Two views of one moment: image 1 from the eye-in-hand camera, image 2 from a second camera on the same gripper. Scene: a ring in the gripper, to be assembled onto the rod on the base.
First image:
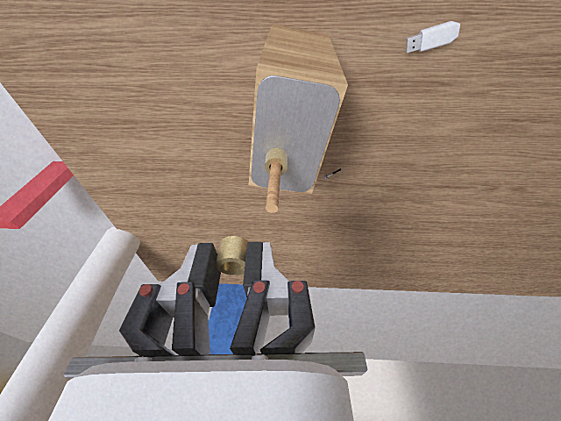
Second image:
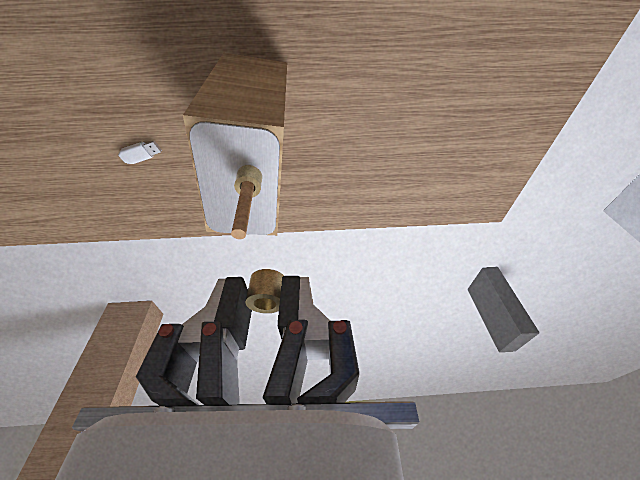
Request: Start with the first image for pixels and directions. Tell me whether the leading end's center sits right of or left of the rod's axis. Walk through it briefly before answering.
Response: Leading end at (235, 244), rod at (271, 208)
Gap along the axis ≈ 27.6 mm
Pushed straight on, it lands at (243, 206)
Its miss has a component of 28.3 px left
Scale that way ≈ 1.71 px/mm
Offset = 28.3 / 1.71 = 16.5 mm
So: left
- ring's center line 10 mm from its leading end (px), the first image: (232, 262)
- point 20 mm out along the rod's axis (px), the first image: (269, 235)
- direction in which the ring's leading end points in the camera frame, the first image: [-0.01, -0.73, 0.68]
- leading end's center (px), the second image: (268, 279)
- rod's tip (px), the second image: (238, 234)
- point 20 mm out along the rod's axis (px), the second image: (232, 265)
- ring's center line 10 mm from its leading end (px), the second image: (265, 298)
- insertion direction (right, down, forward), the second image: [-0.06, -0.73, 0.68]
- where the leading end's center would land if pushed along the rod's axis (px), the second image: (271, 234)
